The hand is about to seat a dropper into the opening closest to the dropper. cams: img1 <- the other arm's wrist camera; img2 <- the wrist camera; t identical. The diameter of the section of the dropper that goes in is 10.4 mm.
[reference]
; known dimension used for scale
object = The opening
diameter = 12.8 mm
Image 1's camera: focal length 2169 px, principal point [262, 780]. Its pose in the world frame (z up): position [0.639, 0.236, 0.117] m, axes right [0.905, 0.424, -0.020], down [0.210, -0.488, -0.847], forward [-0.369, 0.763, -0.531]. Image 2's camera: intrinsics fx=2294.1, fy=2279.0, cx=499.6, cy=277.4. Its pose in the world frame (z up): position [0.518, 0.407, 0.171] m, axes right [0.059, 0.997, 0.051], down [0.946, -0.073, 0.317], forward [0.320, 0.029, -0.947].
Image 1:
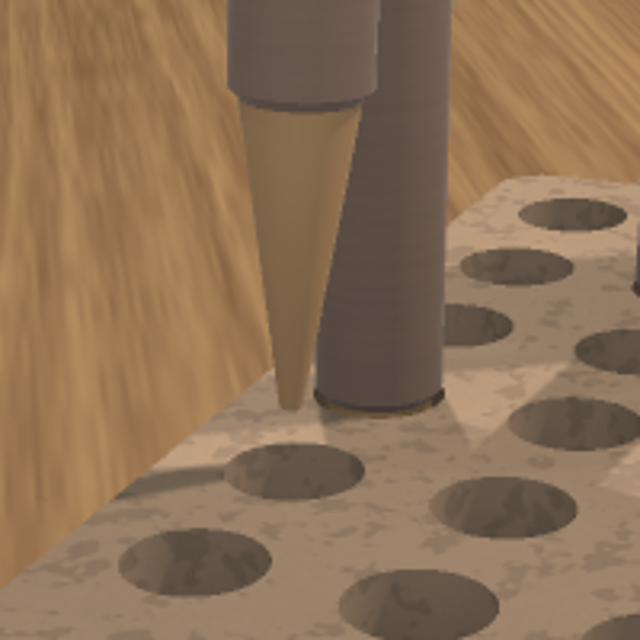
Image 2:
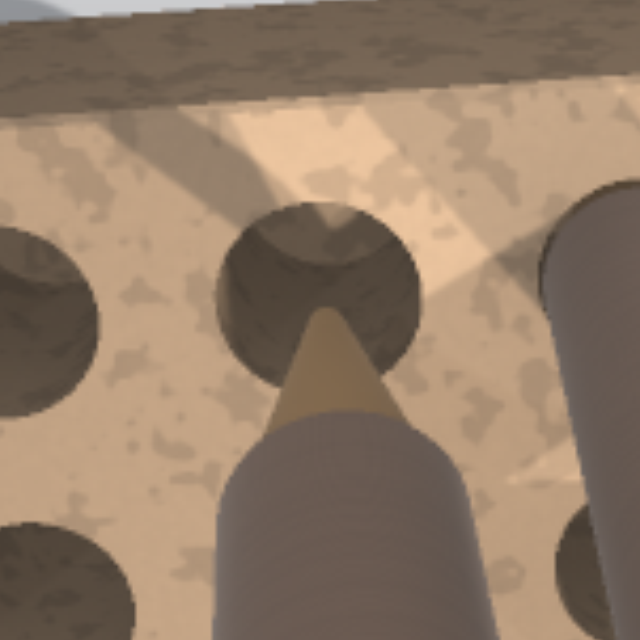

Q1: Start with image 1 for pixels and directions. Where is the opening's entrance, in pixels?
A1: [293, 470]
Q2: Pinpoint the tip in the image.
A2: [291, 406]
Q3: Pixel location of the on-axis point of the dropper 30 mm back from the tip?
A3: [301, 57]
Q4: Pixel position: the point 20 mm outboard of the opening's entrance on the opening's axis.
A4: [291, 253]
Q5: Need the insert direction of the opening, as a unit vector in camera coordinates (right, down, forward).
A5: [0.02, 0.85, 0.53]
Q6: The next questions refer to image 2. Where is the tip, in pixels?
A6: [326, 323]
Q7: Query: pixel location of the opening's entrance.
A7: [319, 300]
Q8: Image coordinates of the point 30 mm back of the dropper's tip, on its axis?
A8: [346, 548]
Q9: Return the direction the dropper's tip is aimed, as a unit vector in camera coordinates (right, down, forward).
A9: [-0.10, -0.33, 0.94]
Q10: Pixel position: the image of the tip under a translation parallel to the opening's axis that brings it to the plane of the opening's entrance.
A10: [328, 292]
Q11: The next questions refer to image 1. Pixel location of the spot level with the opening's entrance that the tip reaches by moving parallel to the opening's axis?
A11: [291, 467]
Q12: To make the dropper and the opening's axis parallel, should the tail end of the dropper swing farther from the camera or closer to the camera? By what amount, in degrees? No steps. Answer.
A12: Closer, 2°
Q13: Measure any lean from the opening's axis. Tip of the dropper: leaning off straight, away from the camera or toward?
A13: Toward
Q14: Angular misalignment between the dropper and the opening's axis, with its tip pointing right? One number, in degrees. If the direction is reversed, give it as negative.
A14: -2
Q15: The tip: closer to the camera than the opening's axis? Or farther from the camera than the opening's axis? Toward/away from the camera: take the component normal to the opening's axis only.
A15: Farther
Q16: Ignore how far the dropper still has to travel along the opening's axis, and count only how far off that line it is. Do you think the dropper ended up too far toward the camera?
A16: No
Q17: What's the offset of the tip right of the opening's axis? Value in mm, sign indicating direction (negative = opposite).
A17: -0.2
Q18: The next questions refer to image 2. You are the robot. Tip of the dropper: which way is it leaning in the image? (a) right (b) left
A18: b
